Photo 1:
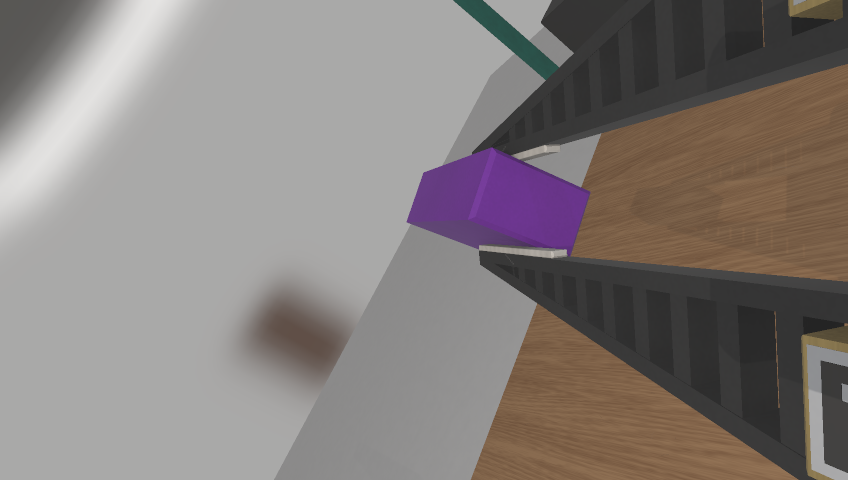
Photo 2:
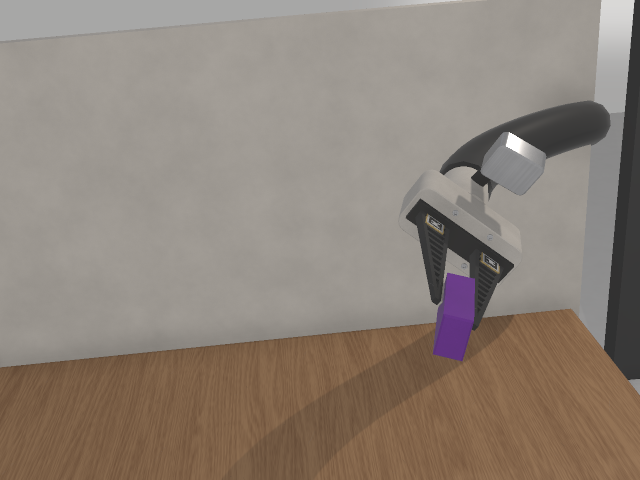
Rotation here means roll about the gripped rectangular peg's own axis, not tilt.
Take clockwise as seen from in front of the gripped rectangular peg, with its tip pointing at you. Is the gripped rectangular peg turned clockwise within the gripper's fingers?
No
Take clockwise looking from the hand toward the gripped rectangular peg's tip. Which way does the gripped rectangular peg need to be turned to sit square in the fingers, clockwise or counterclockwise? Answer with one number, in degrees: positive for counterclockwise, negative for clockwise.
24
